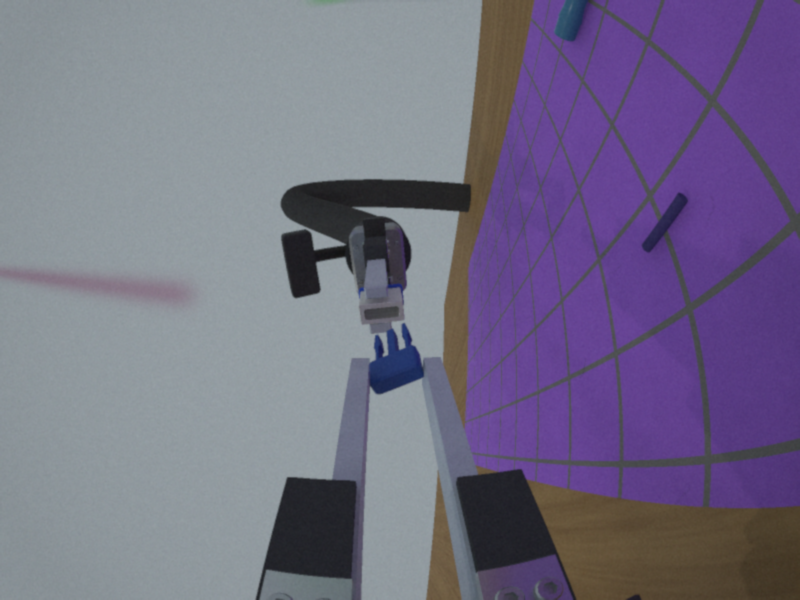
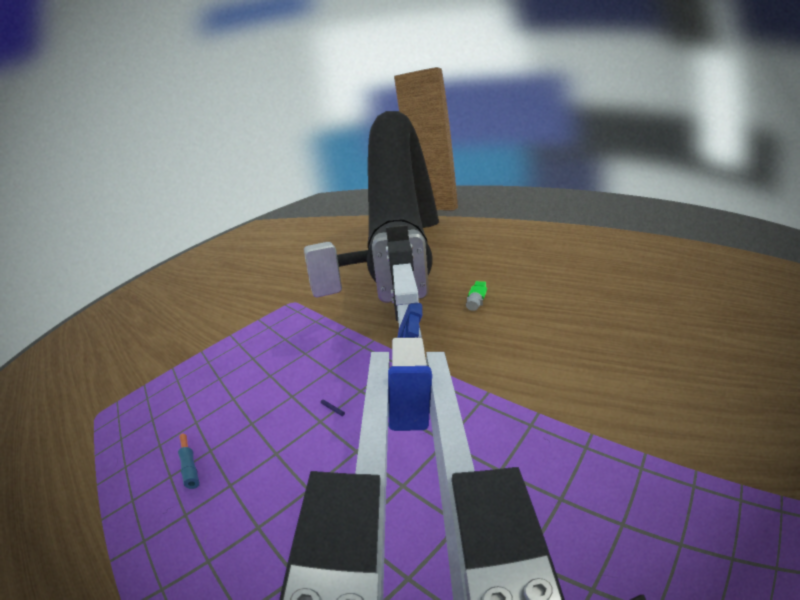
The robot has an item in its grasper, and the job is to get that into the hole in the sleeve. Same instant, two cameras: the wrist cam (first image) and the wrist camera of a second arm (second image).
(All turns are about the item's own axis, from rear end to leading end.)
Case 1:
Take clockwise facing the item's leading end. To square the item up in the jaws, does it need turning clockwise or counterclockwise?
counterclockwise
